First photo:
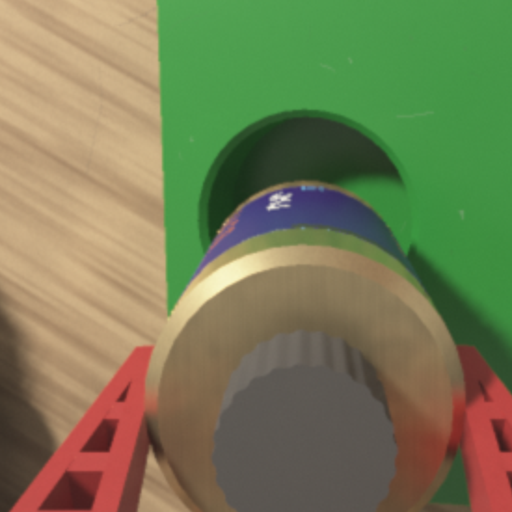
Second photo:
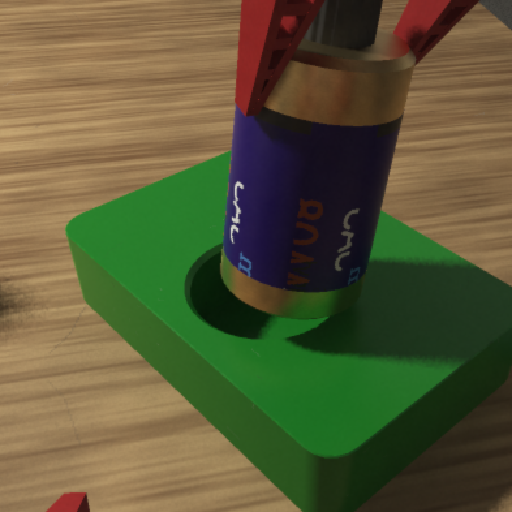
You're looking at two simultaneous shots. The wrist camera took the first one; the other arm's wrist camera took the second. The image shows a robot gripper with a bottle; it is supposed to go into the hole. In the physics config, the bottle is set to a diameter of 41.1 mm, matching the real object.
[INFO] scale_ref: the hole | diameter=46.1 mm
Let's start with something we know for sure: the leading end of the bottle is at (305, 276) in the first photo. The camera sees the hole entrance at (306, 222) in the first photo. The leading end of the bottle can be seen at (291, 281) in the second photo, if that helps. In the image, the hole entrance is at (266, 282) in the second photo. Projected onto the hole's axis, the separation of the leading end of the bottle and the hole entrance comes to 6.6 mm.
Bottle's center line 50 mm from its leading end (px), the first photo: (305, 356)
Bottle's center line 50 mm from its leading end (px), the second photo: (318, 115)
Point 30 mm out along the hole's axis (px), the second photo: (263, 198)
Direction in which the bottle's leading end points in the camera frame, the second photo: [-0.16, 0.80, 0.58]
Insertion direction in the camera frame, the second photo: [-0.02, 0.73, 0.68]
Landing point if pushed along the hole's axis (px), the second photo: (291, 297)
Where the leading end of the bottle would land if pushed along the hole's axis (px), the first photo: (311, 269)
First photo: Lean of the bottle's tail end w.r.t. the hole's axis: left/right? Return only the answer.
Right
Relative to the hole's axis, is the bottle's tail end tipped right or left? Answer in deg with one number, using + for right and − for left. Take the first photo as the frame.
10
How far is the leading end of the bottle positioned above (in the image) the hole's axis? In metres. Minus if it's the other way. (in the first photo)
-0.0104
